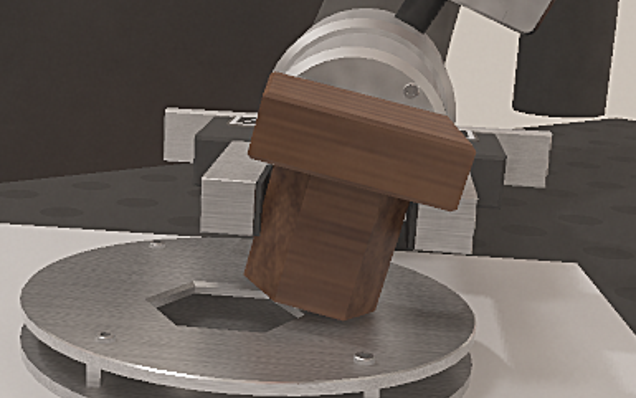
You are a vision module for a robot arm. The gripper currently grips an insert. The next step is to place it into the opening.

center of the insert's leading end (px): (308, 292)
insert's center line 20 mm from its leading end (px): (332, 215)
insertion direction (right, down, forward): [-0.03, 0.97, 0.25]
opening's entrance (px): (226, 305)
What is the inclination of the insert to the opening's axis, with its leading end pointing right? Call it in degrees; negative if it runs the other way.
-12
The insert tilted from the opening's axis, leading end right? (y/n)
no
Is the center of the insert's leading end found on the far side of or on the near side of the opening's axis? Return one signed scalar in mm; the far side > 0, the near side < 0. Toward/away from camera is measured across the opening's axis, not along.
+3.1
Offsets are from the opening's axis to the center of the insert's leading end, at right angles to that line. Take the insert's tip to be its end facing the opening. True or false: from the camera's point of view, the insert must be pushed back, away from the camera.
False
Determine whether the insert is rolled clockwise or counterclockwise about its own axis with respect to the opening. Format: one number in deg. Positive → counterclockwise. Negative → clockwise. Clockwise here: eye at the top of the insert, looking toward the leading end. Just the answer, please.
0
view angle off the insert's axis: 73°
